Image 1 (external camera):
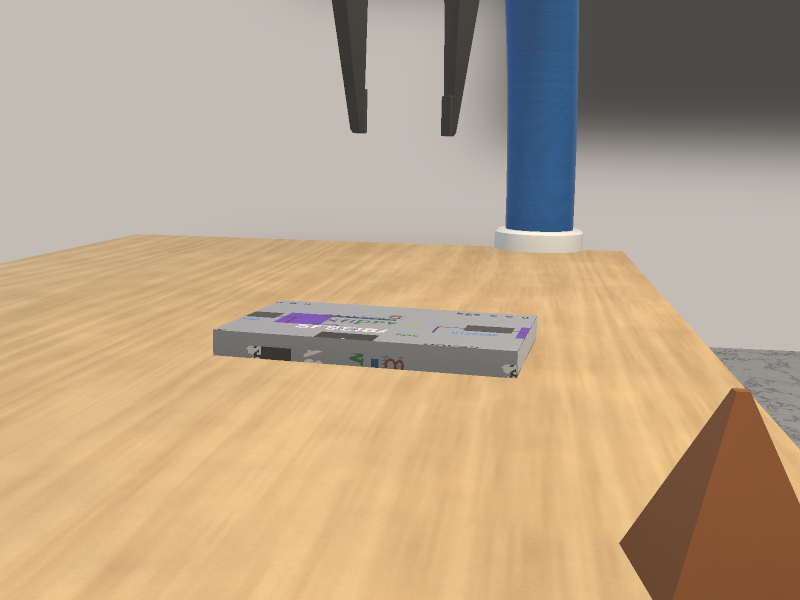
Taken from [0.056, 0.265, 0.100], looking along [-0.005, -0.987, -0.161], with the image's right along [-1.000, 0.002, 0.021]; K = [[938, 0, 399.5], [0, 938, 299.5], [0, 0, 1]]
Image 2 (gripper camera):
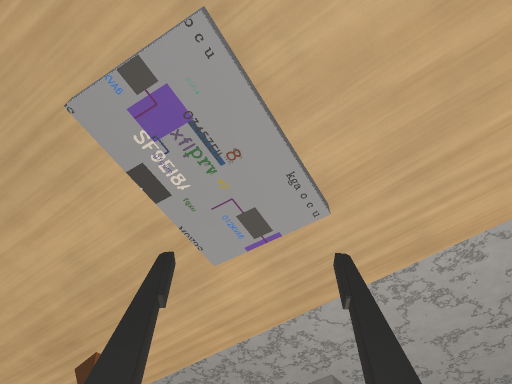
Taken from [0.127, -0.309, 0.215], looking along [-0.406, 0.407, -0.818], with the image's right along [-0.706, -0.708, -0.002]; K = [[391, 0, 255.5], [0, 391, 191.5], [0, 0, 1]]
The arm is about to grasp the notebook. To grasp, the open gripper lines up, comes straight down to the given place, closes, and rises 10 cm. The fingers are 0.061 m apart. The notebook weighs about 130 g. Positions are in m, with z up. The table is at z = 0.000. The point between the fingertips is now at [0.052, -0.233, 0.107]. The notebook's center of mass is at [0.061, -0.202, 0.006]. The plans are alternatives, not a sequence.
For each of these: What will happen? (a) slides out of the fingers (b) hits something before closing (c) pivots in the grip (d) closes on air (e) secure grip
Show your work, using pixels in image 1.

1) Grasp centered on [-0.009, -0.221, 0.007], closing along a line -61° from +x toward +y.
Open fingertips: [484, 318] and [553, 339]
Their height above the table: 0.007 m
Way in: clear.
The fingers overlap it by 0.005 m from their tips.
They meet a corner or a slope.
That's too steep for friction to hold.
Answer: a

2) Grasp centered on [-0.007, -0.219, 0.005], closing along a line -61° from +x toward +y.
Open fingertips: [481, 323] and [550, 344]
Their height above the table: 0.005 m
Way in: clear.
The fingers overlap it by 0.008 m from their tips.
They meet a corner or a slope.
That's too steep for friction to hold.
Answer: a
